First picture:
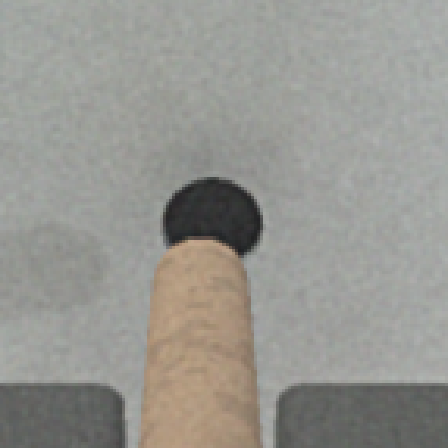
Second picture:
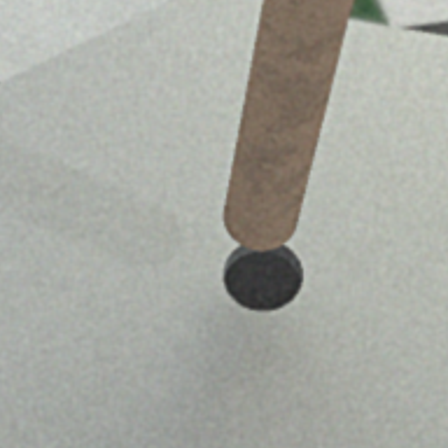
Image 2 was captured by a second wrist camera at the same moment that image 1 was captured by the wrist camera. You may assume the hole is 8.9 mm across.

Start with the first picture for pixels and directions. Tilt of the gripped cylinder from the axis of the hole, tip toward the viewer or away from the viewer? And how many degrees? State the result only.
3 degrees away

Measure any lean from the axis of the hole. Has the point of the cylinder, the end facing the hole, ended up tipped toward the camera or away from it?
Away from it

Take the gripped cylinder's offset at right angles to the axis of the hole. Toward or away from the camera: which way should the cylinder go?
Toward the camera

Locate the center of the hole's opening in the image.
(212,227)

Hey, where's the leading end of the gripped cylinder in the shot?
(200,285)

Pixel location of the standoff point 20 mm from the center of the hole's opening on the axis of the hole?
(207,302)

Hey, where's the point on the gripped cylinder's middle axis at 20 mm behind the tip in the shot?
(200,360)

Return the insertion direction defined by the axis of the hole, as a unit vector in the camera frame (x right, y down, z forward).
[0.03, -0.38, 0.93]

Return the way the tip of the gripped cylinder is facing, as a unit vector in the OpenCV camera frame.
[0.00, -0.33, 0.94]

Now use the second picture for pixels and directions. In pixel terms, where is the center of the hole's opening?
(263,274)

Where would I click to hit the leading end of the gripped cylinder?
(260,217)

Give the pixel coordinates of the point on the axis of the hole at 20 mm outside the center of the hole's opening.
(276,177)

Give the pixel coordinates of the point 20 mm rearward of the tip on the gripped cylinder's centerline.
(285,103)

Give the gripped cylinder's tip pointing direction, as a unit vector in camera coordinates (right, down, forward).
[-0.21, 0.69, 0.70]

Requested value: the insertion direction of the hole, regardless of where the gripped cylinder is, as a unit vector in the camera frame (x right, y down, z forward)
[-0.16, 0.67, 0.72]

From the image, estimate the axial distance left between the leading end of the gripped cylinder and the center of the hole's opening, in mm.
12.9

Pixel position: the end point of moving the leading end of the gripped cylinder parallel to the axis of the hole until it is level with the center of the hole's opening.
(252,278)

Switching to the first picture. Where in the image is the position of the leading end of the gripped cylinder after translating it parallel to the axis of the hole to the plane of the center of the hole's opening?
(204,238)
